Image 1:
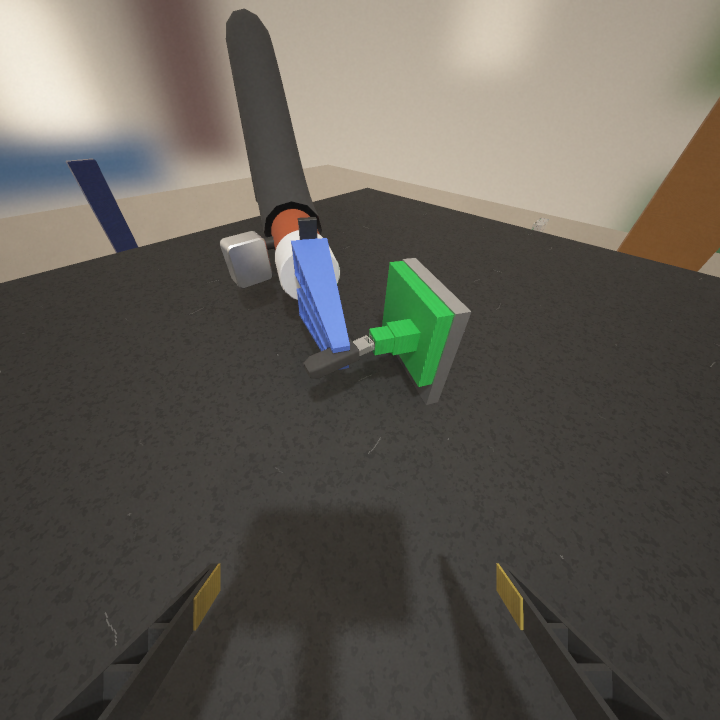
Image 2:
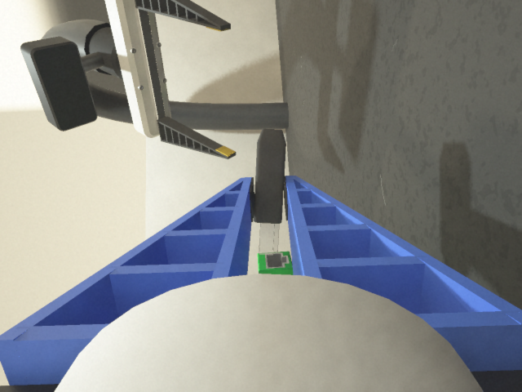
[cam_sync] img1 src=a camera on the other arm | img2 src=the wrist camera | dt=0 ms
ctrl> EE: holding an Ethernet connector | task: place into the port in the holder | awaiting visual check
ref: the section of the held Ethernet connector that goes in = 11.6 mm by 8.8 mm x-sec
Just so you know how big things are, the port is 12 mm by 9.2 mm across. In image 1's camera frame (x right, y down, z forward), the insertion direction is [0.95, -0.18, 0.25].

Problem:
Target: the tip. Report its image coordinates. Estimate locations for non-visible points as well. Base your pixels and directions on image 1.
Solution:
(370, 342)
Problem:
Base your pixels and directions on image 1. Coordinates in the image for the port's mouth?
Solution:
(372, 342)
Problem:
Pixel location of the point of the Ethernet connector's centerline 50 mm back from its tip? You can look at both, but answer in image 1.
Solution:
(314, 367)
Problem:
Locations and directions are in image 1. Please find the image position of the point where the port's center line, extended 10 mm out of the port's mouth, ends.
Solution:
(360, 344)
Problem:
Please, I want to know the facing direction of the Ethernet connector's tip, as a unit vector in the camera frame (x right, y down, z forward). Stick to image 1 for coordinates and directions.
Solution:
[0.86, -0.40, 0.32]
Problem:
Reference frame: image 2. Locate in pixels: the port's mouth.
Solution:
(274, 260)
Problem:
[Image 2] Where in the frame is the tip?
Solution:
(266, 251)
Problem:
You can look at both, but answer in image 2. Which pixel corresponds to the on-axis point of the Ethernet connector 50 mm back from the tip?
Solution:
(271, 144)
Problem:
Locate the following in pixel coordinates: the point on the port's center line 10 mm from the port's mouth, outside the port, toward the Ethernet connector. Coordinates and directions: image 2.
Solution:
(273, 241)
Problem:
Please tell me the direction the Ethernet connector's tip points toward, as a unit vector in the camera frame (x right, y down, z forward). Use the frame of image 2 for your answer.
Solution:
[-0.05, 0.99, 0.13]
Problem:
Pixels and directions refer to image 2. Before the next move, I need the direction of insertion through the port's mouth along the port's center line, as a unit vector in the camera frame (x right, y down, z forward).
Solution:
[0.04, 0.94, 0.35]
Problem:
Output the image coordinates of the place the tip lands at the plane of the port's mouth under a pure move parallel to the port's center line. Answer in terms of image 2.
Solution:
(266, 256)
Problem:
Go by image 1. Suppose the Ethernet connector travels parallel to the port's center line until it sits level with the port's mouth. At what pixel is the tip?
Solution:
(373, 341)
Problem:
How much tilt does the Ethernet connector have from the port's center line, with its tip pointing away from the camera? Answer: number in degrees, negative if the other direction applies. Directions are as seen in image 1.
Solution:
6
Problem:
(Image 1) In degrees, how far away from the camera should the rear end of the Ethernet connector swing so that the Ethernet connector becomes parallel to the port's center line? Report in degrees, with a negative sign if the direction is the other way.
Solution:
6
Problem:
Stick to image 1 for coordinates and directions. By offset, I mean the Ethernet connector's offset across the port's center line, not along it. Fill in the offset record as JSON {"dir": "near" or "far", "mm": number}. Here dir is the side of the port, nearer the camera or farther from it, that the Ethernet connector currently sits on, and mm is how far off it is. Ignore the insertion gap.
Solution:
{"dir": "near", "mm": 5}
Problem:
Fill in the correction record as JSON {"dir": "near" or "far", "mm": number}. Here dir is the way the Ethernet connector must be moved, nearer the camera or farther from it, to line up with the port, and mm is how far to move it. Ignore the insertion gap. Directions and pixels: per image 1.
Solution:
{"dir": "far", "mm": 5}
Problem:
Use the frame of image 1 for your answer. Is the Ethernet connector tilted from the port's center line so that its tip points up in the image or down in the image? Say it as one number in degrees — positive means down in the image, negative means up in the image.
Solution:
-13
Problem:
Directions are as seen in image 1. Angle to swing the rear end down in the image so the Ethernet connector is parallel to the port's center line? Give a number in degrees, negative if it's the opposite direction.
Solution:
-13
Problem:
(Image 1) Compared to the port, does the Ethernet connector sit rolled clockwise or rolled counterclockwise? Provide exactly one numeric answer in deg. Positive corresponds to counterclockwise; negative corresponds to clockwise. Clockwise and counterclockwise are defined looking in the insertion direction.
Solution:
-3
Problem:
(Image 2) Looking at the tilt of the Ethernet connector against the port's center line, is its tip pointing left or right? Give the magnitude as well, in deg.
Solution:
left, 5°
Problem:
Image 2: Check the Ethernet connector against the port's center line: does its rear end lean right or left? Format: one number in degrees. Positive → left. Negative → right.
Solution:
-5
